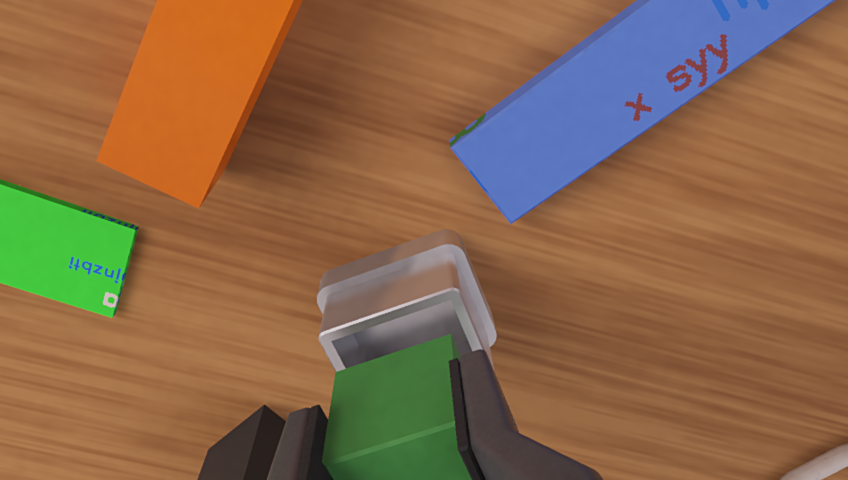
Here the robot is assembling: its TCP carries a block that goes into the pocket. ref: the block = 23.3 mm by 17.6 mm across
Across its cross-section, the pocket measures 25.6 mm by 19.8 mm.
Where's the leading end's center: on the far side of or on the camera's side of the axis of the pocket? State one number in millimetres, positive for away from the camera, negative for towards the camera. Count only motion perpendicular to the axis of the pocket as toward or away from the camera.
0.4
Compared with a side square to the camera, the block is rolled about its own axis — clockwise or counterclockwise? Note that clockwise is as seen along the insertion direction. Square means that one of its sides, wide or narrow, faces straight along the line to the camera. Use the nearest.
Counterclockwise
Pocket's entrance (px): [408, 359]
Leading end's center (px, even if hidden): [409, 386]
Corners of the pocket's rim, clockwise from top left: [331, 341], [450, 299], [483, 376], [369, 414]
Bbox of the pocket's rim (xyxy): [331, 299, 483, 414]
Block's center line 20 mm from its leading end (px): [409, 460]
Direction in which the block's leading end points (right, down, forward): [-0.02, -0.44, 0.90]
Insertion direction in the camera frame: [-0.02, -0.43, 0.90]
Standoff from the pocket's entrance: 8.4 mm
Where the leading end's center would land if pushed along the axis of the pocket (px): [409, 361]
